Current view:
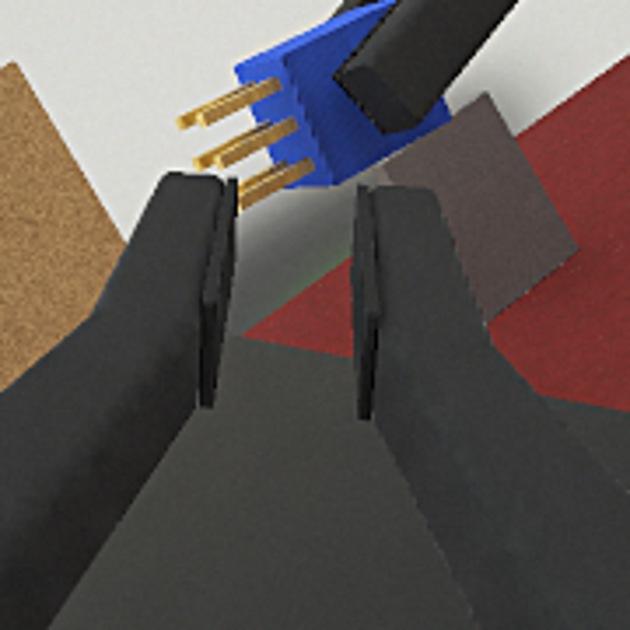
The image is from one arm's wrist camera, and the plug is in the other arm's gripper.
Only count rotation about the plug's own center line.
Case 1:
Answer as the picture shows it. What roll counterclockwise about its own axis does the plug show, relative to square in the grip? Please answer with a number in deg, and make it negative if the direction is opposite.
-6

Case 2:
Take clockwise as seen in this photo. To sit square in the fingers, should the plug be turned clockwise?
No
